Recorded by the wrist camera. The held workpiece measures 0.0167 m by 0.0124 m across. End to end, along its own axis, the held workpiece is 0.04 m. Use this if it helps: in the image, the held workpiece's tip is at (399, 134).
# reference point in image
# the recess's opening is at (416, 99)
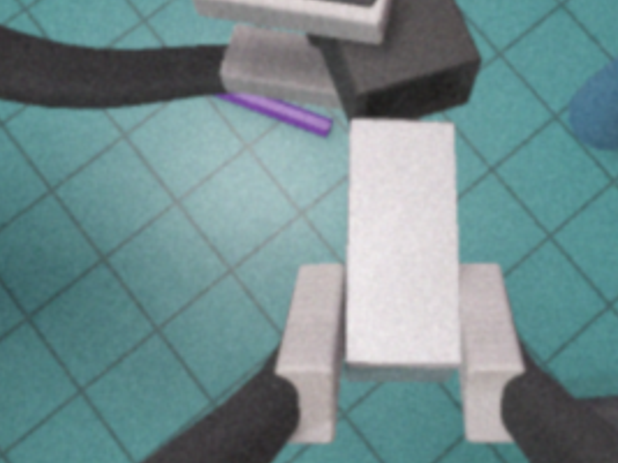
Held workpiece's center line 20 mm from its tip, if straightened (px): (442, 242)
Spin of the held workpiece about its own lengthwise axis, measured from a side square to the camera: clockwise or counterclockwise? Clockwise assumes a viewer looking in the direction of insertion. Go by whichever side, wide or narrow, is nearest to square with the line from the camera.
Clockwise
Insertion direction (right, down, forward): [-0.35, -0.86, 0.37]
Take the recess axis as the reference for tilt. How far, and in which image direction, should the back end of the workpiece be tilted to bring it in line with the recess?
19.4° to the right
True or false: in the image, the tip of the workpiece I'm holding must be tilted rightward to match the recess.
False
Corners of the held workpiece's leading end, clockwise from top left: (355, 118), (448, 121), (440, 149), (352, 146)
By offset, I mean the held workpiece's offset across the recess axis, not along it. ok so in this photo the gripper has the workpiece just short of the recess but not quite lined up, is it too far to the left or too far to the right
too far to the left
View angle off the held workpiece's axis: 64.8°
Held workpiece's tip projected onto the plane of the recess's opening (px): (387, 106)
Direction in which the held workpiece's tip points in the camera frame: [-0.01, -0.90, 0.44]
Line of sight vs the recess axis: 67.2°
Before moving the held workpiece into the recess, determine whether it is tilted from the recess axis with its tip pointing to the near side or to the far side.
Far side
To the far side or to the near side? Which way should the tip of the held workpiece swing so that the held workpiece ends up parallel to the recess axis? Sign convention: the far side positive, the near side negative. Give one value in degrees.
-6.1
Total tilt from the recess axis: 20.3°
